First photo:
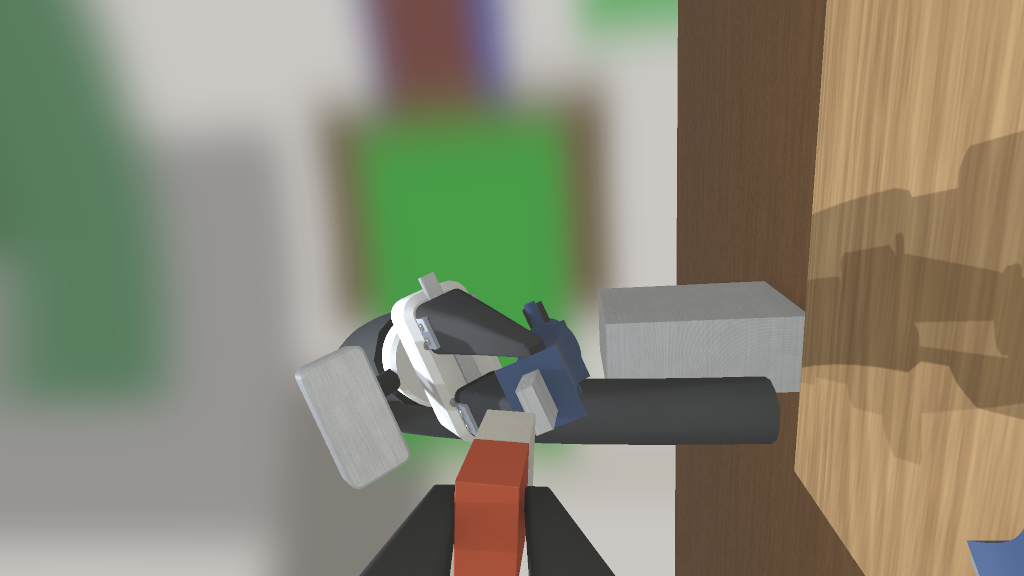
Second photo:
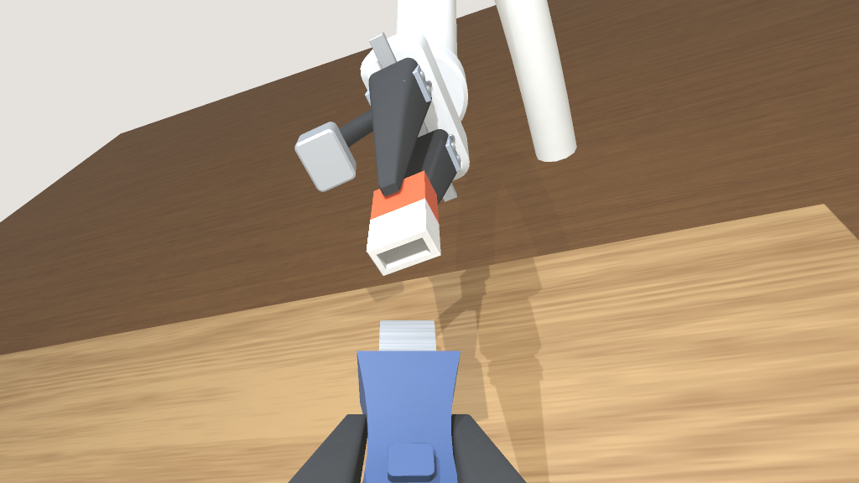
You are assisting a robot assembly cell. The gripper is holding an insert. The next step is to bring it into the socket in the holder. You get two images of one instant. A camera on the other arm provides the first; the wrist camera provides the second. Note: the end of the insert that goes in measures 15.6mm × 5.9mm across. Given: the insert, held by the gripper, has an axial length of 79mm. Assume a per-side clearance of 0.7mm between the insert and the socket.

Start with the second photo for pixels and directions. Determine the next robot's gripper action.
Twist the insert 27° counterclockwise, as seen from its rear end. Shift the insert 1.5 mm left and 3.4 mm towards the camera. Then slide it straight in.
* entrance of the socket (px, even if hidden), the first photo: [510, 451]
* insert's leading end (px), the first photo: [534, 411]
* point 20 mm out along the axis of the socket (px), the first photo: [518, 422]
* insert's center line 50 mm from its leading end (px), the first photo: [549, 367]
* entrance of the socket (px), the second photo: [403, 254]
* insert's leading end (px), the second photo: [407, 326]
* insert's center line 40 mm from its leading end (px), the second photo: [408, 460]
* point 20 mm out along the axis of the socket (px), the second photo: [402, 295]
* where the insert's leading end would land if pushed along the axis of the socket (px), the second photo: [408, 261]
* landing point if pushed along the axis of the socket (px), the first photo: [524, 452]
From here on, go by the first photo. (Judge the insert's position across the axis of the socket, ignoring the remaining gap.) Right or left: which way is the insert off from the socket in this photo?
It's off to the right.
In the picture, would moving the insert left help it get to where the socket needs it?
Yes
